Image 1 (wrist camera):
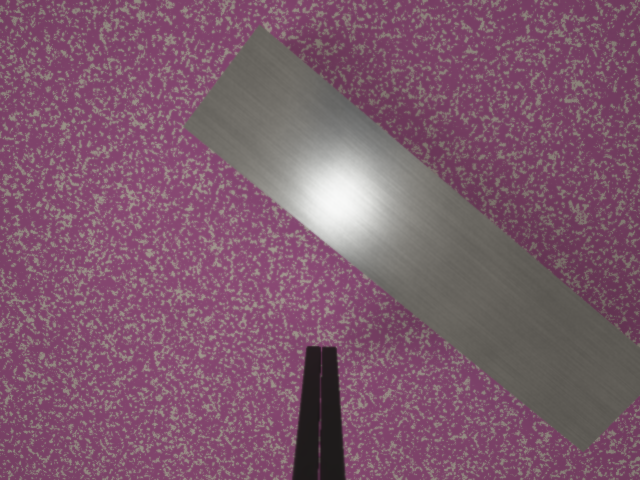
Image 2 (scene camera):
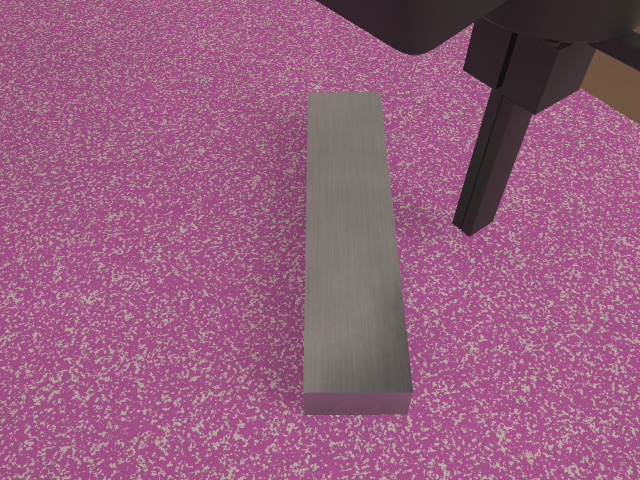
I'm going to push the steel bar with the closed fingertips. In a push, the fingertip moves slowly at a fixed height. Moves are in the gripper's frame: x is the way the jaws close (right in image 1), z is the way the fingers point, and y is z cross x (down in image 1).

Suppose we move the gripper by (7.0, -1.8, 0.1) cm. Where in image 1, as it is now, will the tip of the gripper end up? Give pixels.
(523, 324)

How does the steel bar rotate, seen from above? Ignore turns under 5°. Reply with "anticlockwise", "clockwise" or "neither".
anticlockwise
